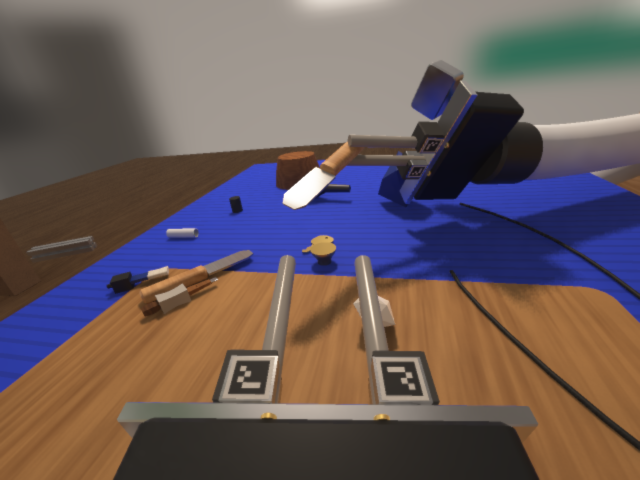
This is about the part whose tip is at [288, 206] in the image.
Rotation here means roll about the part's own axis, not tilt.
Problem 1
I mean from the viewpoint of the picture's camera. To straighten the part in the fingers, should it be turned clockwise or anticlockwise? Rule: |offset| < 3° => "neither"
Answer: Clockwise
